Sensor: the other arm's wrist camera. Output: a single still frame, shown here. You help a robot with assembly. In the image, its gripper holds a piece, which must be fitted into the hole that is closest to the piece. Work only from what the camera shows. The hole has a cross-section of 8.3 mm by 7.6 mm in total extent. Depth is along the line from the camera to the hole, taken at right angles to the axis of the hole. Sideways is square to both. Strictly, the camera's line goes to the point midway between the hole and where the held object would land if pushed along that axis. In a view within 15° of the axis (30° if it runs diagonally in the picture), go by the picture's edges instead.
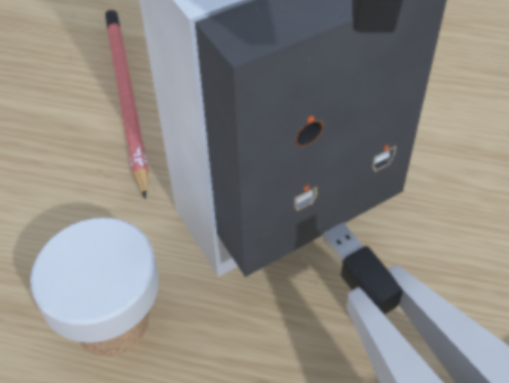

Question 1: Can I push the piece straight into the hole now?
Yes. It's lined up and straight, so push it straight in.
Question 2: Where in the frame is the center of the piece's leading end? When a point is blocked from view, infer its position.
[332, 233]
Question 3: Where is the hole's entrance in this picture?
[305, 199]
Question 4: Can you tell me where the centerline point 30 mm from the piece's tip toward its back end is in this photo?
[388, 304]
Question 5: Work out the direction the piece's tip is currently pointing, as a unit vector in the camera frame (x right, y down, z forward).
[-0.54, -0.61, 0.58]
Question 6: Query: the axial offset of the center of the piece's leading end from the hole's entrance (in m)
0.016 m
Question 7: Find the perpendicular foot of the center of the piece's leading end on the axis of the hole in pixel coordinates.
[332, 233]
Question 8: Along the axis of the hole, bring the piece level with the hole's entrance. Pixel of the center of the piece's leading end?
[305, 199]
